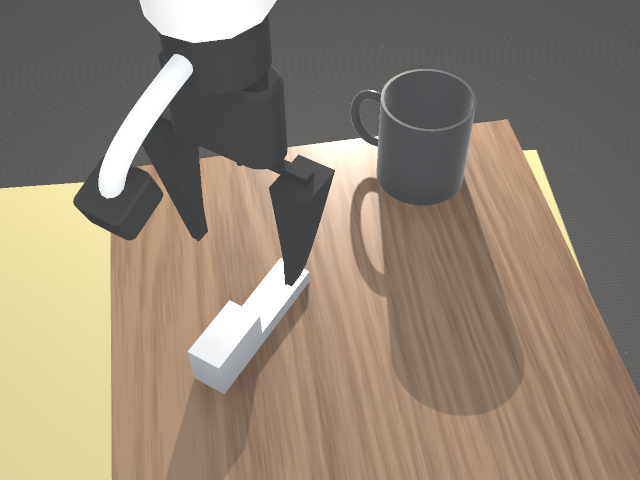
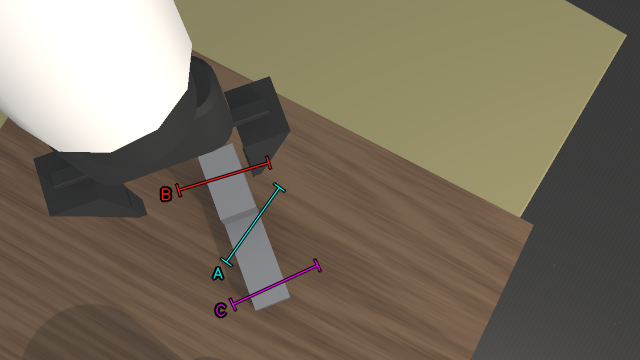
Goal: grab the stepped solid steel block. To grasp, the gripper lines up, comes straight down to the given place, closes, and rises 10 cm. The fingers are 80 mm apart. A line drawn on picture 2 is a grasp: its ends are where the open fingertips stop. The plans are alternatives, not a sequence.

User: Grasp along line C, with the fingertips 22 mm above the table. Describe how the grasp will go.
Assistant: The fingers miss it, and close on air.

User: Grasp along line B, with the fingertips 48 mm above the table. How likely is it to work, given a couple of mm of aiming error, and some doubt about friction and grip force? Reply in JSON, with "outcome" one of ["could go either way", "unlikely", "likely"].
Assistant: {"outcome": "unlikely"}
